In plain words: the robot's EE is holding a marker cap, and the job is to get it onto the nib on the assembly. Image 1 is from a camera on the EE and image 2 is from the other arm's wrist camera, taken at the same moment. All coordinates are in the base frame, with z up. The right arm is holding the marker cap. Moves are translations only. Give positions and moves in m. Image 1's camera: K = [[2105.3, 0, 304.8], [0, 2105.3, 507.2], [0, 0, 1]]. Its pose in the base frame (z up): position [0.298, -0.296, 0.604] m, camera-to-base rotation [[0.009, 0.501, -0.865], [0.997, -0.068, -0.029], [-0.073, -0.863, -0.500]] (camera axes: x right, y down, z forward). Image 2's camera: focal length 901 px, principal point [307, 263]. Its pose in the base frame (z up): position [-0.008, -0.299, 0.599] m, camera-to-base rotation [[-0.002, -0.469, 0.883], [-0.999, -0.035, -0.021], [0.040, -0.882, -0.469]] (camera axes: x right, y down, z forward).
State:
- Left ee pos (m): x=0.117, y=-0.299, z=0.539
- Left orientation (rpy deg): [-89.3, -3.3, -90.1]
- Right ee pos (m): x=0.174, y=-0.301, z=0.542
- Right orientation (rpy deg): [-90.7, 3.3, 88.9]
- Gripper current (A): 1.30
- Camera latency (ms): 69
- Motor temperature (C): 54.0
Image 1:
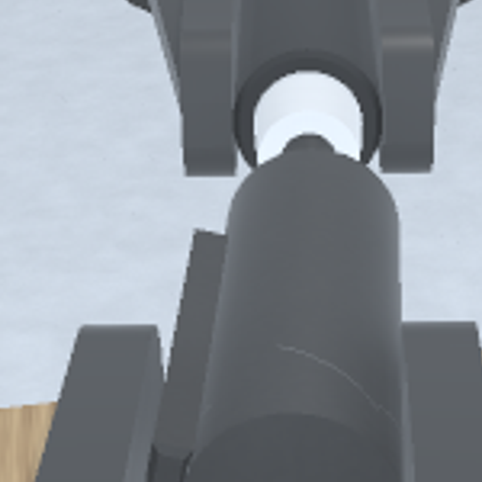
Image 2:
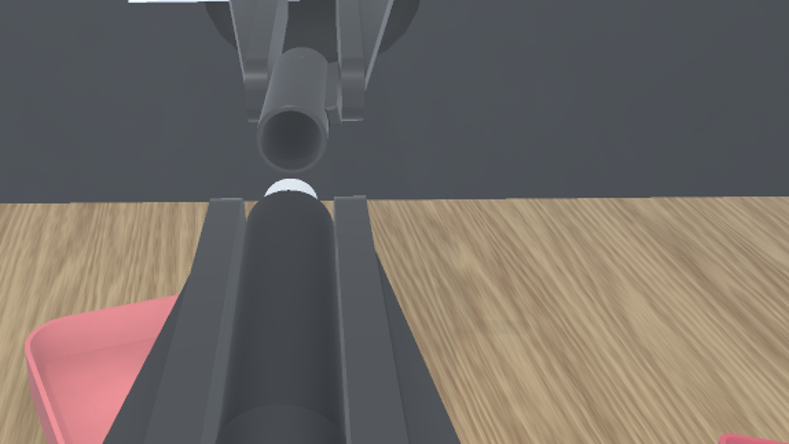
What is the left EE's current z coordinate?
0.539

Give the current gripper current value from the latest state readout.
1.30 A

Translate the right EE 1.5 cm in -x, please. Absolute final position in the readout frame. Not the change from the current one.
x=0.159, y=-0.301, z=0.542
